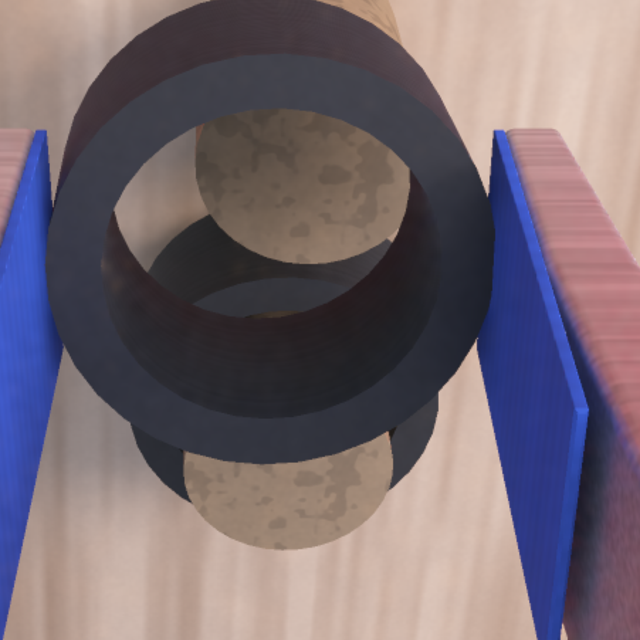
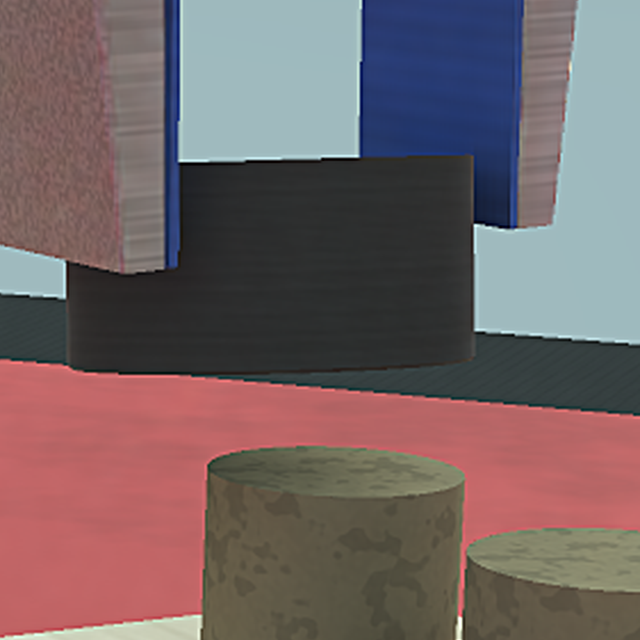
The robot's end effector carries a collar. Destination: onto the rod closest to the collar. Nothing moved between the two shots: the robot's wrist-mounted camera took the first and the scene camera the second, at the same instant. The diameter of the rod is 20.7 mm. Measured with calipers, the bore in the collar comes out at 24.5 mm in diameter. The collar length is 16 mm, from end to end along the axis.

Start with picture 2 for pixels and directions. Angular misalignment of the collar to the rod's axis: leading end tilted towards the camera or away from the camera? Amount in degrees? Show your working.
If it were straight, the collar would be seen about 80° from end-on
It's seen about 87° from end-on
Its back end leans 87 - 80 = 7° away from the camera, so its leading end points towards the camera
Final answer: Towards, 7°
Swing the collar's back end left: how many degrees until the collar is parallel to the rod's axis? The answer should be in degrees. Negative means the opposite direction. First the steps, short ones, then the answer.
Leading end at x=270, y=363
10 mm back along its center line: x=268, y=237
If it were straight, that would be at x=275, y=239
The difference has a component of 7.5 px left
At about 12.64 px/mm, that's 7.5 / 12.64 = 0.6 mm
Its back end leans asin(0.6 / 10) = 3° that way, so its leading end points right
Final answer: -3
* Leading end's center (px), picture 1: x=261, y=184
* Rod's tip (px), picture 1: x=312, y=164
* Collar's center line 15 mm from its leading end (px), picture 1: x=272, y=263
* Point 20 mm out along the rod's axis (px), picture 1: x=328, y=292
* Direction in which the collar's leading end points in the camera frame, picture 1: [-0.06, -0.34, 0.94]
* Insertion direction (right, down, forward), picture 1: [-0.03, -0.46, 0.89]
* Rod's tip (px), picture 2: x=335, y=470
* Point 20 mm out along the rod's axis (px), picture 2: x=347, y=222
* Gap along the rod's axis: 8.6 mm
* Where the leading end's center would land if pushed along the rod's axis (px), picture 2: x=265, y=469
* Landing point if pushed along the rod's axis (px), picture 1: x=258, y=135
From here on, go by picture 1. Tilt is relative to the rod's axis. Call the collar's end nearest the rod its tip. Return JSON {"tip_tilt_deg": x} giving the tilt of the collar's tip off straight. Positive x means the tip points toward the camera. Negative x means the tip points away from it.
{"tip_tilt_deg": -7}
